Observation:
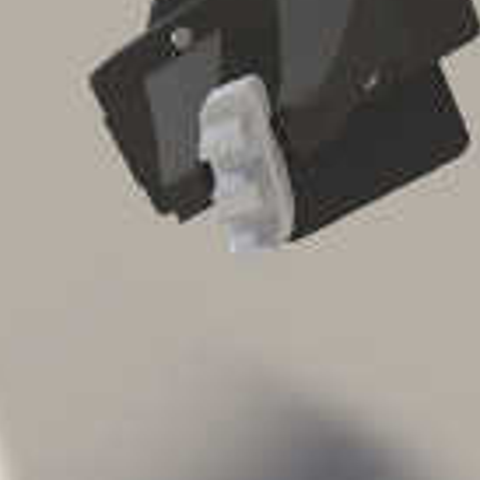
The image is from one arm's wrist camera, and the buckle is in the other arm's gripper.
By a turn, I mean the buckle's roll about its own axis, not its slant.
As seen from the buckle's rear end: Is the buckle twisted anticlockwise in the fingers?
yes

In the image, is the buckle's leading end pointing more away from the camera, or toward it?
toward

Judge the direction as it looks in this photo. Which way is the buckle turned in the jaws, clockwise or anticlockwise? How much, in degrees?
10° clockwise
